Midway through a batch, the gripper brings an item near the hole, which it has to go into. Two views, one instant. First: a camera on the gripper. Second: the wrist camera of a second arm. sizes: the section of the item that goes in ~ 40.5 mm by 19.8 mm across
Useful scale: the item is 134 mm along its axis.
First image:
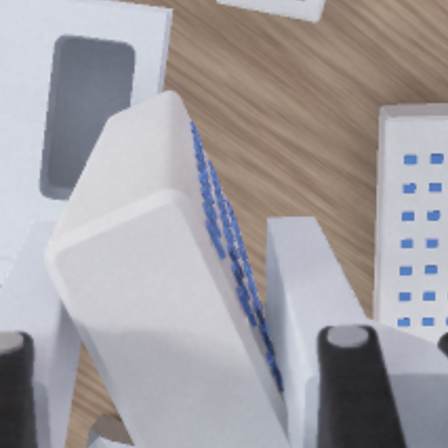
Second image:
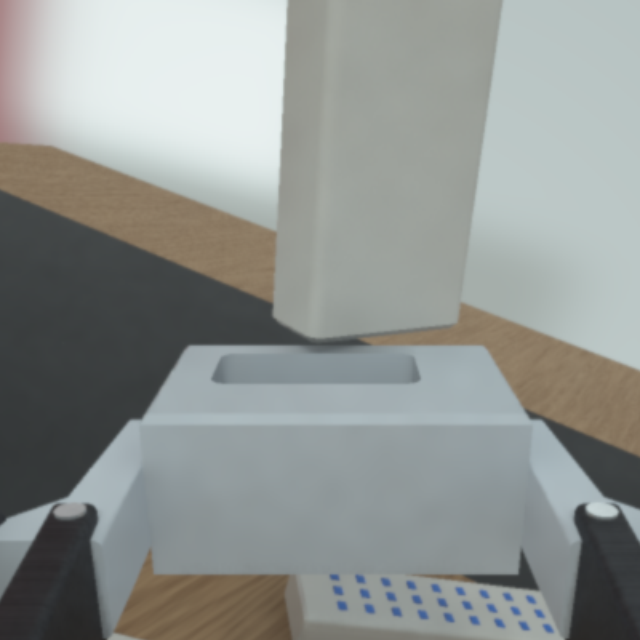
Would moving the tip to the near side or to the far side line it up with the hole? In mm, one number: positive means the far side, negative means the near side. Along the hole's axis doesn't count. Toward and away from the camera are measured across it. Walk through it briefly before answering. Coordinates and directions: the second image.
Tip at (366, 324), hole at (316, 367)
Gap along the axis ≈ 3.0 mm
Pushed straight in, it lands at (366, 337)
Its miss has a component of 30.2 px to the far side
Scale that way ≈ 1.31 px/mm
Offset = 30.2 / 1.31 = 23.1 mm
=> -23.1
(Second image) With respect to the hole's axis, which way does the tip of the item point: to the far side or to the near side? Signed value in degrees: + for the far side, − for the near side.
1
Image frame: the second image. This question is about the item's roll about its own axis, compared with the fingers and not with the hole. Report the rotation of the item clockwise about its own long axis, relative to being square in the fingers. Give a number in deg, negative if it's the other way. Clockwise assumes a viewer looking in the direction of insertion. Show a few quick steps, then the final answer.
Across its tip, its midline runs from (294, 332) to (430, 318)
Square in the fingers, that would run from (284, 322) to (445, 327)
So it's rolled about 24° counterclockwise
=> -24
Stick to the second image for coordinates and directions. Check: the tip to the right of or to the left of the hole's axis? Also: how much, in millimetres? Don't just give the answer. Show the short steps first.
Tip at (366, 324), hole at (316, 367)
Gap along the axis ≈ 3.0 mm
Pushed straight in, it lands at (366, 337)
Its miss has a component of 49.2 px right
Scale that way ≈ 4.6 px/mm
Offset = 49.2 / 4.6 = 10.7 mm
=> 10.7 mm right
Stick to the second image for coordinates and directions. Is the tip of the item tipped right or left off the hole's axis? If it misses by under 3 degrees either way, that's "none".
Left
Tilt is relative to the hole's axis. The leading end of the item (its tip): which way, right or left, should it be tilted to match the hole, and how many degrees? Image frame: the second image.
Right, 4°
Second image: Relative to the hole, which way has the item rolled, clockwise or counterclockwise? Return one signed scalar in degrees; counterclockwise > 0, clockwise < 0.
32
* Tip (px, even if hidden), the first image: (173, 176)
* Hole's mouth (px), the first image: (87, 121)
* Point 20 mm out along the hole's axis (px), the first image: (83, 125)
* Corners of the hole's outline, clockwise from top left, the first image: (55, 32), (137, 43), (118, 207), (37, 197)
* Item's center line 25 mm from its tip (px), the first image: (173, 195)
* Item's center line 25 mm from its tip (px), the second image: (376, 213)
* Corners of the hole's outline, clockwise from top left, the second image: (222, 353), (413, 353), (422, 383), (208, 383)
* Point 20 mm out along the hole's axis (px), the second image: (315, 269)
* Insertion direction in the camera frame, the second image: [0.00, 0.93, 0.38]
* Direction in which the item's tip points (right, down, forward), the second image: [-0.08, 0.91, 0.40]
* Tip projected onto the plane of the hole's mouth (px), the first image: (172, 175)
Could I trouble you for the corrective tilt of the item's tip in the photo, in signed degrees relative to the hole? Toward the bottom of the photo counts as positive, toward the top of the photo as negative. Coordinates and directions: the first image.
+4°
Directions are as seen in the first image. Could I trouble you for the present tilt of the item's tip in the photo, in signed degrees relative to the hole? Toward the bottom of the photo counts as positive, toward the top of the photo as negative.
-4°
